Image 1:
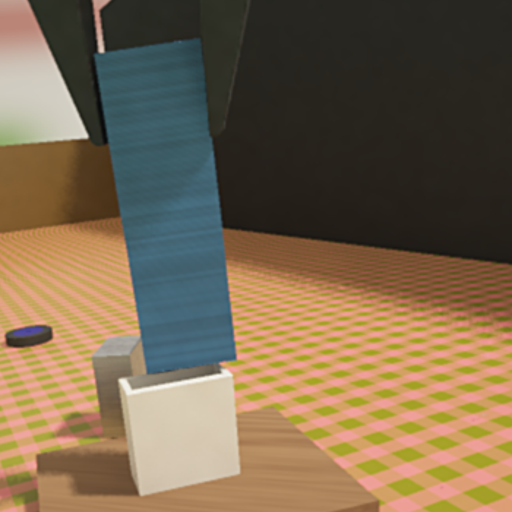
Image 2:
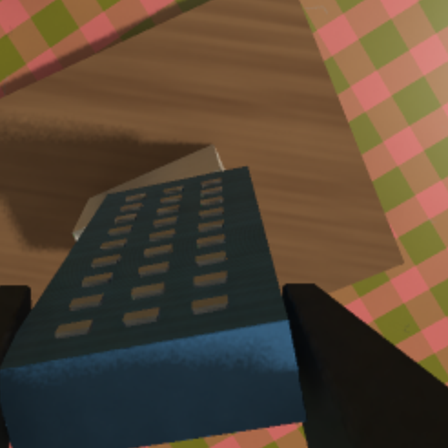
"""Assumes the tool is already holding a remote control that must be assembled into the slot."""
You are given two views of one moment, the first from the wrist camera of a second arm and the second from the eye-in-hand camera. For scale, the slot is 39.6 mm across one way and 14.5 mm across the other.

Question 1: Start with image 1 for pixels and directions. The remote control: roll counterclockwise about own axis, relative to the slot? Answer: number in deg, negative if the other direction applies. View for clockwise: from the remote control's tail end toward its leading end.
-12
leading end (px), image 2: (181, 204)
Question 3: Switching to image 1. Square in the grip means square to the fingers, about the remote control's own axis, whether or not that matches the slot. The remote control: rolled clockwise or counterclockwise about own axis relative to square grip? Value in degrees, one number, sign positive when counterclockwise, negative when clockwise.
12
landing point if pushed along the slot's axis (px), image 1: (191, 368)
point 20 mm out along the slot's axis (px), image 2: (158, 253)
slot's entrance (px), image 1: (174, 376)
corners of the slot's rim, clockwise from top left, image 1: (125, 379), (213, 363), (224, 373), (131, 390)
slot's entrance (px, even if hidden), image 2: (159, 233)
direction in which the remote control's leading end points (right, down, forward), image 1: [0.14, 0.94, 0.30]
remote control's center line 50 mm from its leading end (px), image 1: (174, 246)
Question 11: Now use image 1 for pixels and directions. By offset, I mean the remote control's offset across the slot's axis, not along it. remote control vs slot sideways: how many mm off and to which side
8 mm, right
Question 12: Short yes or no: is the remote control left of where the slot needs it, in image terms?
No
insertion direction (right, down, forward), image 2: [0.07, -0.22, 0.97]
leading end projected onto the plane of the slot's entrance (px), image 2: (181, 202)
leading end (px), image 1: (190, 362)
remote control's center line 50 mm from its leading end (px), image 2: (173, 251)
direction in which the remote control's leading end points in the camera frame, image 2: [0.11, -0.20, 0.97]
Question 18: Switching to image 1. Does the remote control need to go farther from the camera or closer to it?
Closer to the camera, by 8 mm.
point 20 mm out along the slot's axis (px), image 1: (169, 331)
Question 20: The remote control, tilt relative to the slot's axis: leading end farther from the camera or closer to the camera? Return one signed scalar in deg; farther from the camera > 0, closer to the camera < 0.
-1
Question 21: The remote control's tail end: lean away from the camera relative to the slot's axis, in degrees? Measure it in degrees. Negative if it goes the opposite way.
1
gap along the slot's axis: 3 mm
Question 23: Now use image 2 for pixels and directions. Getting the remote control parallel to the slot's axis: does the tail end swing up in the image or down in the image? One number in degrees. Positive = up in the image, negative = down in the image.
-1
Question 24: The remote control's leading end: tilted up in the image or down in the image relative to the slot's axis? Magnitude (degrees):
down, 1 degree
